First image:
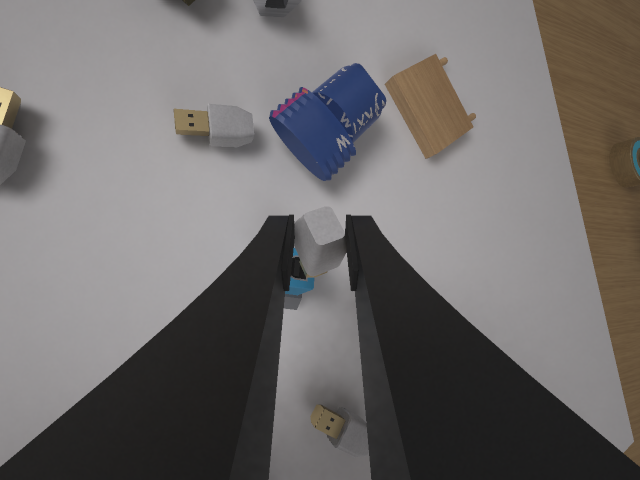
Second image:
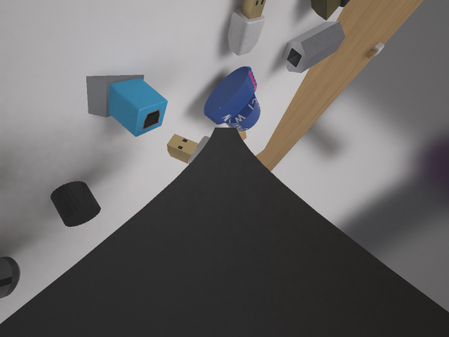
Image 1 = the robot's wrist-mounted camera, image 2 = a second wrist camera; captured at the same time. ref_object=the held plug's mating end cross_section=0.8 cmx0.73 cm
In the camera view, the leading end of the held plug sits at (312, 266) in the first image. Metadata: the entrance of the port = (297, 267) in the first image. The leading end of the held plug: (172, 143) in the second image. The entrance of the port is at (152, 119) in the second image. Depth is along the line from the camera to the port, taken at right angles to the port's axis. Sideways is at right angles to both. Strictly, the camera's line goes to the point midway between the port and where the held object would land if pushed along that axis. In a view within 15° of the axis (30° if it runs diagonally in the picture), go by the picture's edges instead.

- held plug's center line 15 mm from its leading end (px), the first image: (317, 248)
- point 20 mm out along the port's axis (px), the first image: (318, 254)
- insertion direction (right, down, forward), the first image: [-0.41, 0.29, 0.87]
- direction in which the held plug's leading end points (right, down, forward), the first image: [-0.12, 0.44, 0.89]
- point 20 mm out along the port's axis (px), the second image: (186, 148)
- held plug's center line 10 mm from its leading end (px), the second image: (193, 152)
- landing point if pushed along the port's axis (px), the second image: (146, 121)
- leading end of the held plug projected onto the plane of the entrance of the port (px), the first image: (297, 274)
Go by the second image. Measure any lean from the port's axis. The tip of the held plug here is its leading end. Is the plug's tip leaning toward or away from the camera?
It's leaning away from the camera.
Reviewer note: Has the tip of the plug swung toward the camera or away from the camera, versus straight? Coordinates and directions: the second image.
The tip has swung 9° away from the camera.
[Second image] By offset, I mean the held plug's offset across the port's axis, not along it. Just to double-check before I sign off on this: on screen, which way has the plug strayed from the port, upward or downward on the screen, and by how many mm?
Downward, 2.2 mm
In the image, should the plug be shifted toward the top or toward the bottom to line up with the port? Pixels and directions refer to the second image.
Toward the top
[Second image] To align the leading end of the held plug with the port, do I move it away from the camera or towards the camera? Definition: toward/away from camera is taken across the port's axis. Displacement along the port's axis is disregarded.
away
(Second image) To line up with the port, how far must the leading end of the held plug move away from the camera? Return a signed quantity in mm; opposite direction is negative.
1.7
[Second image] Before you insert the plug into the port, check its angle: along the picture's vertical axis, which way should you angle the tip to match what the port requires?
Up
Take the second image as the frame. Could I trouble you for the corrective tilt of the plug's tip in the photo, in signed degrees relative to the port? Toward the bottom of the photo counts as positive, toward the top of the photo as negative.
-16°
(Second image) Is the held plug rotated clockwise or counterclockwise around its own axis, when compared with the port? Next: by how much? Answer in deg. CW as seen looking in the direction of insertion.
26° counterclockwise
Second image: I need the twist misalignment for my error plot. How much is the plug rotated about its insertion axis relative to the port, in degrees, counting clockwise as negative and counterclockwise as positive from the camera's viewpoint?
26°
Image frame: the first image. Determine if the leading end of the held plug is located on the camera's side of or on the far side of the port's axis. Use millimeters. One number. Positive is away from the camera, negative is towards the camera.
-1.5
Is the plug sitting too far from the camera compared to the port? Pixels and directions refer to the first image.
No
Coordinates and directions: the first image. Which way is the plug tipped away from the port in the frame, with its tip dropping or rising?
dropping
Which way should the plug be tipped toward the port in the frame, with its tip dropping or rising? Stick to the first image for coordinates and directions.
rising
